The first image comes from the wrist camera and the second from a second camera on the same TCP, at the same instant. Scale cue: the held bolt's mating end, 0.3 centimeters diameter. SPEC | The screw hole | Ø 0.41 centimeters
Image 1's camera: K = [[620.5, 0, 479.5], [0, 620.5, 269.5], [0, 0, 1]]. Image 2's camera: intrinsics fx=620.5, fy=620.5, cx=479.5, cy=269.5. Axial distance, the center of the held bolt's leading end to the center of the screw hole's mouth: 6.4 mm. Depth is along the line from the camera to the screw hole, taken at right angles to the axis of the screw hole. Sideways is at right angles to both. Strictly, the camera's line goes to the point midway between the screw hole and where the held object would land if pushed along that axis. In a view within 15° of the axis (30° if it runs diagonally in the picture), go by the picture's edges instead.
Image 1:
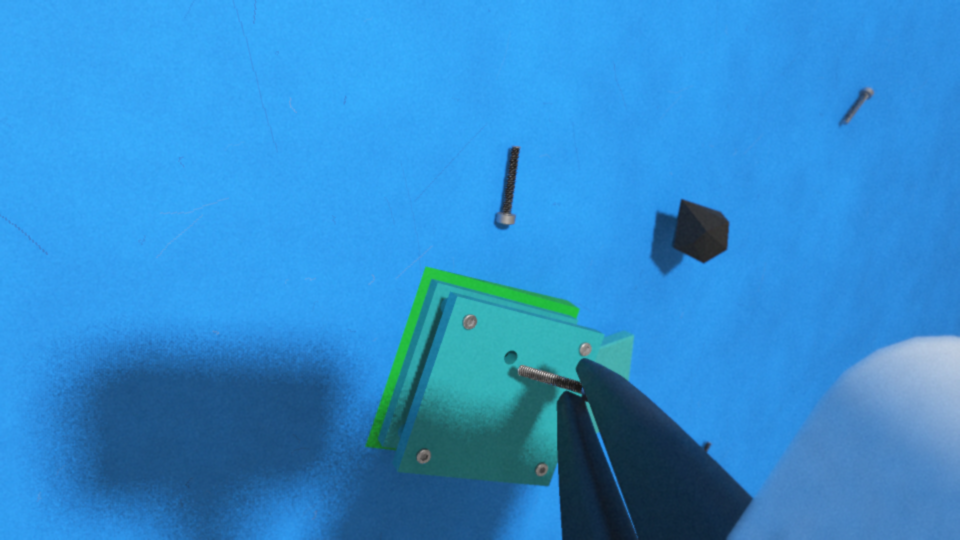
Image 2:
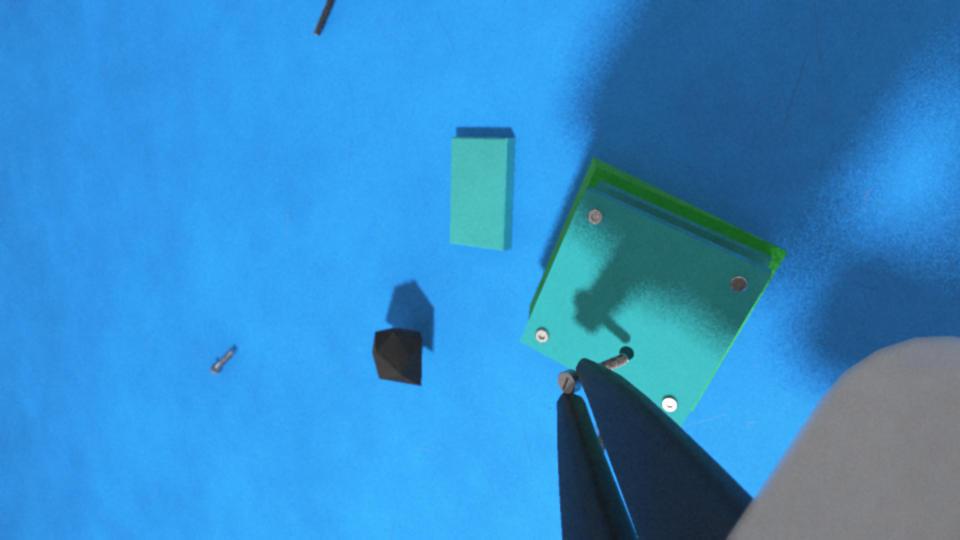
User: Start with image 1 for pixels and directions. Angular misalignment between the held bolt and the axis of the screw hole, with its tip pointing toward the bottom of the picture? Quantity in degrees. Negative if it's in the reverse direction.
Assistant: 18
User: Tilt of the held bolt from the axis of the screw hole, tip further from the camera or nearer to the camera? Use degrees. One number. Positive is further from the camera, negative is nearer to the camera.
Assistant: -21
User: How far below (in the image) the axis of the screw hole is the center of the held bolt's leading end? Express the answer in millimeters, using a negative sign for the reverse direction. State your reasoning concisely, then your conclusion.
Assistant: Tip at (520, 369), screw hole at (510, 357)
Gap along the axis ≈ 6.4 mm
Pushed straight in, it lands at (509, 361)
Its miss has a component of 3.8 px toward the bottom of the picture
Scale that way ≈ 3.68 px/mm
Offset = 3.8 / 3.68 = 1.0 mm
So: 1.0
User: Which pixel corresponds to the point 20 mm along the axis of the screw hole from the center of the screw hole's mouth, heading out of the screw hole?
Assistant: (549, 386)
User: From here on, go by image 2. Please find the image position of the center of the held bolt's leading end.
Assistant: (623, 358)
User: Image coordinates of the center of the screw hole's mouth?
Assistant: (626, 353)
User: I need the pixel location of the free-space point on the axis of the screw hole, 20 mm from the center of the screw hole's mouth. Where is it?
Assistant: (610, 383)
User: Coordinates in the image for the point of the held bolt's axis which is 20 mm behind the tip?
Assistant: (571, 380)
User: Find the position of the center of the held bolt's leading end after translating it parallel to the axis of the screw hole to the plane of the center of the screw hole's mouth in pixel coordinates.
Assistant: (628, 350)
